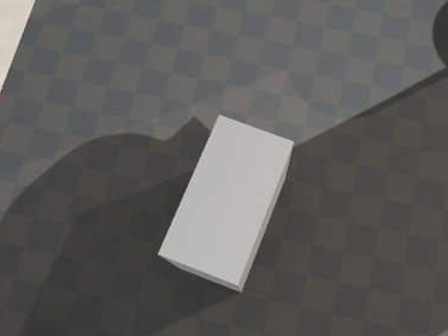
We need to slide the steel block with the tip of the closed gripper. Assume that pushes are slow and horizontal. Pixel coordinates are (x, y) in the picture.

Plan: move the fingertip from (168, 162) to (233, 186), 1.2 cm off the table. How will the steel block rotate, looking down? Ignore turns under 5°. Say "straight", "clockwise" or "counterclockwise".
clockwise
